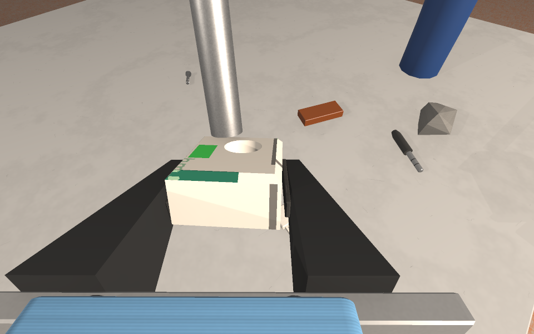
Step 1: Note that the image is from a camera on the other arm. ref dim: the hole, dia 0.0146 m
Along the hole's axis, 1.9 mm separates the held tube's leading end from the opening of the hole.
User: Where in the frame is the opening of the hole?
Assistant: [243, 146]
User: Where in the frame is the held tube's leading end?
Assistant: [226, 132]
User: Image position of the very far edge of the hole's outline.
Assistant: [242, 140]
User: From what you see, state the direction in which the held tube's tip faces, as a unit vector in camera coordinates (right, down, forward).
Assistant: [0.07, 0.90, 0.42]
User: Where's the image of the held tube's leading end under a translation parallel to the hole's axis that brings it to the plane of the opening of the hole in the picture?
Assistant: [227, 136]
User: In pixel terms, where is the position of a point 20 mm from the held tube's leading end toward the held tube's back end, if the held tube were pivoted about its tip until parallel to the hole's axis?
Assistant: [224, 83]
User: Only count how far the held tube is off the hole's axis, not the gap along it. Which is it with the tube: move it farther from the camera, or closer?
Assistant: Move it closer to the camera, 12.4 mm.
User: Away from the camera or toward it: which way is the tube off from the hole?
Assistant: away
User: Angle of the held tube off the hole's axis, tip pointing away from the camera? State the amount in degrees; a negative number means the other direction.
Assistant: 1
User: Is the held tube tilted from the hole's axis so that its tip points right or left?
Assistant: Right
